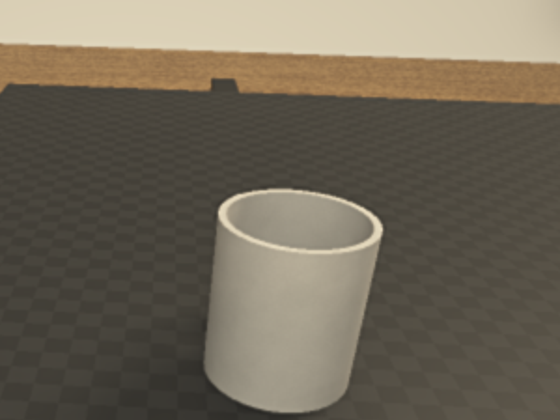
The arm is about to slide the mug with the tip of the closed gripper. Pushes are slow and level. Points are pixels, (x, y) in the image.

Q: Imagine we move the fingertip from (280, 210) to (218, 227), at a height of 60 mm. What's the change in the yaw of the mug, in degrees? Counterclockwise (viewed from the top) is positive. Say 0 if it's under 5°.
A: 36
